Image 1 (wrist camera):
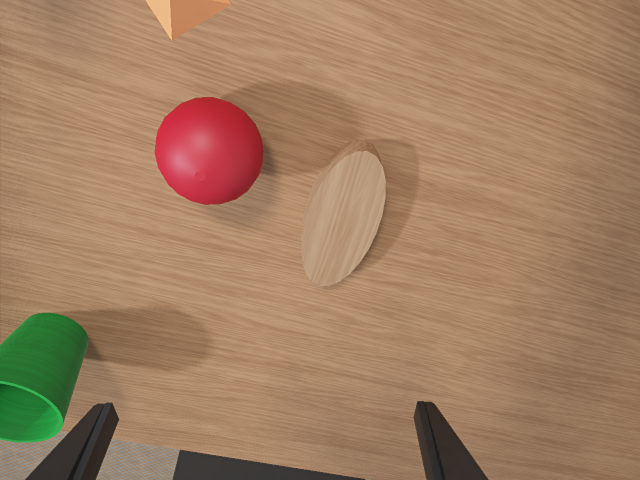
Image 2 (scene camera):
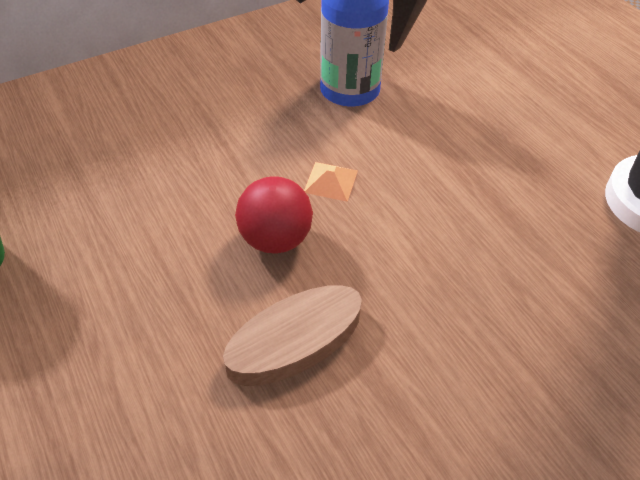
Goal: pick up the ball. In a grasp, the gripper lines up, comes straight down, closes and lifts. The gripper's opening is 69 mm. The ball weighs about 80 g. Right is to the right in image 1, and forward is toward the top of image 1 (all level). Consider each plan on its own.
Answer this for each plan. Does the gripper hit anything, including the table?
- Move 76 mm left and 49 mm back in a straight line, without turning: No.
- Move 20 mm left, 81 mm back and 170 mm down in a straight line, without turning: No.
